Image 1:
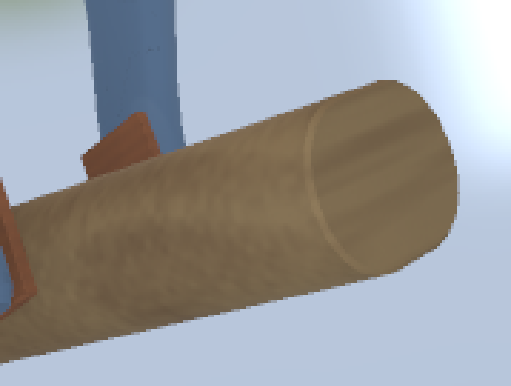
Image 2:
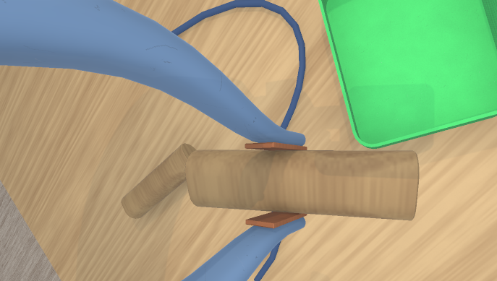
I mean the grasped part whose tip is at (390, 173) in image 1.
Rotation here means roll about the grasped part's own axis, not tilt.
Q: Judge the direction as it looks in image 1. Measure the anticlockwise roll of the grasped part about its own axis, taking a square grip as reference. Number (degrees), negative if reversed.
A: 15
